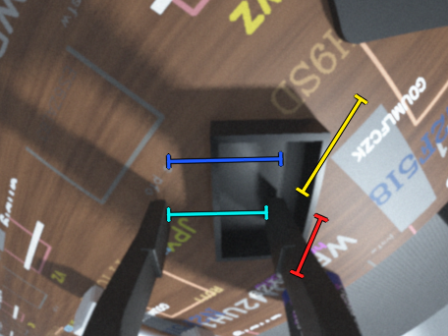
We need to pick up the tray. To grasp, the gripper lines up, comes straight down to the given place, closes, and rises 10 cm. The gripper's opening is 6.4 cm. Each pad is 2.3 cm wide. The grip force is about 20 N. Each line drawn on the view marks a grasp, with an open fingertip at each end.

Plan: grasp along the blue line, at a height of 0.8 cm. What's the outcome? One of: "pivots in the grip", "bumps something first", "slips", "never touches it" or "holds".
holds
